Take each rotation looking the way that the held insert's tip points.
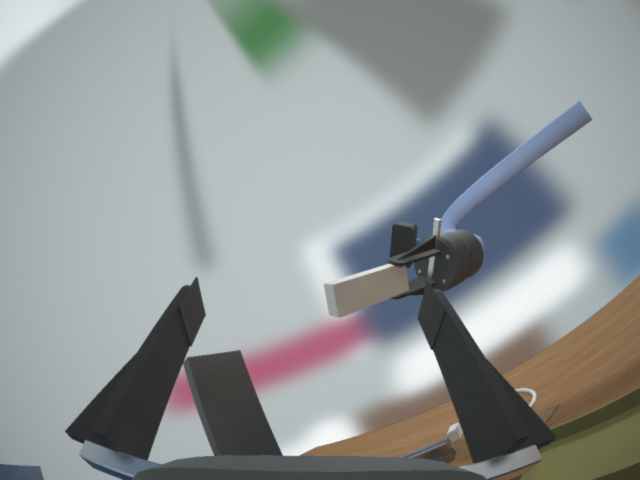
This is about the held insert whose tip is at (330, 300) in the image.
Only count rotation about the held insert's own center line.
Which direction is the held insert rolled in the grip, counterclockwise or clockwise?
Clockwise
